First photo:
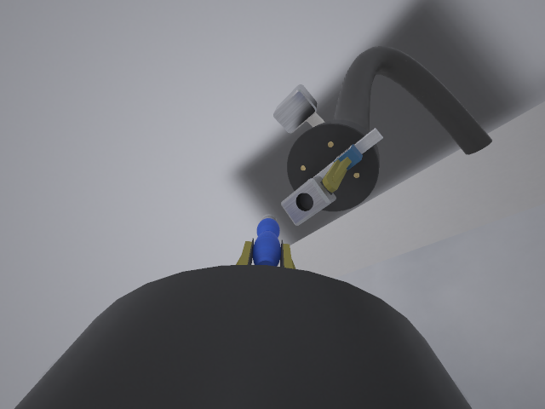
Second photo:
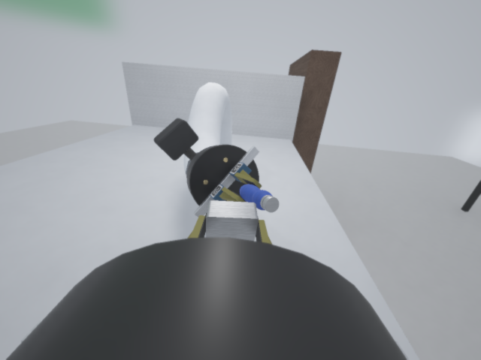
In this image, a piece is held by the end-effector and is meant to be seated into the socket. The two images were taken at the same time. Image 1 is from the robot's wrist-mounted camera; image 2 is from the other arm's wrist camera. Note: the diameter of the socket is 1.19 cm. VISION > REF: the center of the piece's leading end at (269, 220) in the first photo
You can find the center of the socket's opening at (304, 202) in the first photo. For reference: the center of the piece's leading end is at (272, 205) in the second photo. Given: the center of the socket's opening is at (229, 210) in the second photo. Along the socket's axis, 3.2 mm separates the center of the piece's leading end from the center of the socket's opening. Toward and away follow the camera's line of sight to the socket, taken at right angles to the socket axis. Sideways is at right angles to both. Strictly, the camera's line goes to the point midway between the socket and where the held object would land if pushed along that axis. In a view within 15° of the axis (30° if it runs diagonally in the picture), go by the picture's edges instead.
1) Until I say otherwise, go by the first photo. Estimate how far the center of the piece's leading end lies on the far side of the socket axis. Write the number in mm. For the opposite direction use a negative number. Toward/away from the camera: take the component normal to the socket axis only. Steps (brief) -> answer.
The first photo: tip at (269, 220), socket at (304, 202)
The second photo: tip at (272, 205), socket at (229, 210)
Let g be the gap along the axis, d the offset away from the first photo's camera, and s the offset downward in the first photo
s ≈ 0.4 mm
In the first photo it looks 27.5 mm out along the axis: 0.42 g + 0.91 d = 27.5
In the second photo it looks 4.1 mm out along the axis: 0.67 g + 0.08 d - 0.74 s = 4.1
Solving: g = 3.1 mm, d = 28.8 mm
Answer: 28.8
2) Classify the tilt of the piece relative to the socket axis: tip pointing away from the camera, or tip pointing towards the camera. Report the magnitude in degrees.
Away, 22°
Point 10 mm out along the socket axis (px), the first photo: (298, 205)
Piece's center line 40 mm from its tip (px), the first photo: (266, 253)
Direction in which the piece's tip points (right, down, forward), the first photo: [0.02, -0.37, 0.93]
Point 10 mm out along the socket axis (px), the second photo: (229, 201)
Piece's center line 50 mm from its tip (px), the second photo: (244, 190)
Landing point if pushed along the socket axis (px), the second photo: (273, 208)
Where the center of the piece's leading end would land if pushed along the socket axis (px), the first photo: (271, 219)
